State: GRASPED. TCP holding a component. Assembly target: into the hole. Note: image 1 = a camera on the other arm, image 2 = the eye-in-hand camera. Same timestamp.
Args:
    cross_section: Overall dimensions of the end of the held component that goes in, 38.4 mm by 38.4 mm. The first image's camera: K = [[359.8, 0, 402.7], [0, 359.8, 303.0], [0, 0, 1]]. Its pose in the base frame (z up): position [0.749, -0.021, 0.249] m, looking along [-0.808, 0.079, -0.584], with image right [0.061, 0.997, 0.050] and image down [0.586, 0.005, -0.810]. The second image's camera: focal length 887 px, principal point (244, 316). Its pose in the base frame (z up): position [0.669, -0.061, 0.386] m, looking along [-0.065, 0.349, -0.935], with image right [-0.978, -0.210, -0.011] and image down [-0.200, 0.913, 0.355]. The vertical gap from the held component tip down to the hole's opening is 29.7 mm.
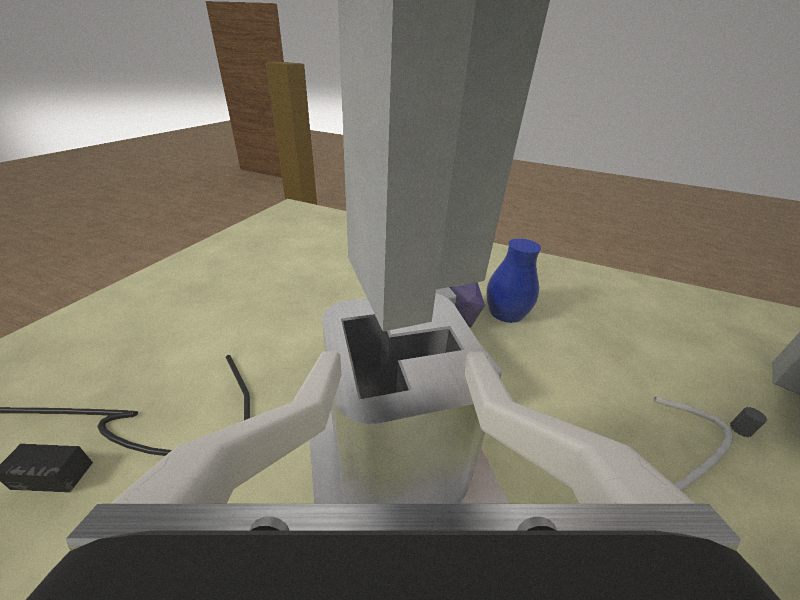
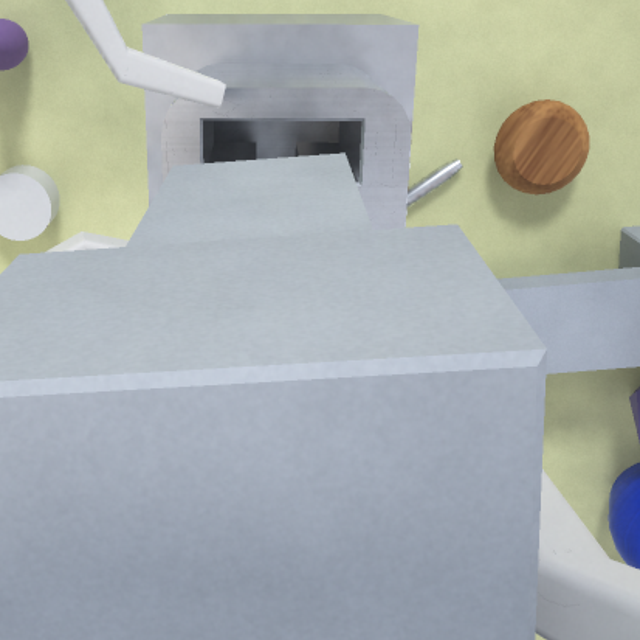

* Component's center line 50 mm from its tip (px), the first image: (441, 104)
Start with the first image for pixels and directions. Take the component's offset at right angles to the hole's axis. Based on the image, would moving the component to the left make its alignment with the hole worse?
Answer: No
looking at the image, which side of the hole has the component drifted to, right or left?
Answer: right
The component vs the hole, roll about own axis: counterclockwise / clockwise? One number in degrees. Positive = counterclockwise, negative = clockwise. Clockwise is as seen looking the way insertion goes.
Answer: 4.7
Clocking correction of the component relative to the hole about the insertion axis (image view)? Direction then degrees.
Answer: CW 4.7 deg
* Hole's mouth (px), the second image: (281, 199)
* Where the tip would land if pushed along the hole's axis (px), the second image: (263, 210)
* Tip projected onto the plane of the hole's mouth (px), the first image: (415, 352)
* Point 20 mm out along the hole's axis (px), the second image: (283, 219)
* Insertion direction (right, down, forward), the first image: [-0.05, 0.81, 0.58]
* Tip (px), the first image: (422, 283)
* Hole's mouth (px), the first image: (405, 345)
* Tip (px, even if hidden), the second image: (264, 241)
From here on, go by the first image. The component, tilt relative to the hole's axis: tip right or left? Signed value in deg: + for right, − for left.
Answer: -0.5
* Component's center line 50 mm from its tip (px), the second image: (259, 318)
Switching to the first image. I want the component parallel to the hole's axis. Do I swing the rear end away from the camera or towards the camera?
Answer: Away
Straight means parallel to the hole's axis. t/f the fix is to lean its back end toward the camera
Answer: false
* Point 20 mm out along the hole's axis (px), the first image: (408, 301)
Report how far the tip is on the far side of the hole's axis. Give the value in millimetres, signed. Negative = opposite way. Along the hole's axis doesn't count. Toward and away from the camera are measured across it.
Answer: -3.3
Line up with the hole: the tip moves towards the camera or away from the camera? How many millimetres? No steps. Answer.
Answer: Away, 3.3 mm
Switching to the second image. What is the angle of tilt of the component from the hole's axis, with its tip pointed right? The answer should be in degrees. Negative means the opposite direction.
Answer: 1.6
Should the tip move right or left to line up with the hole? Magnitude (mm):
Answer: Right, 4.5 mm
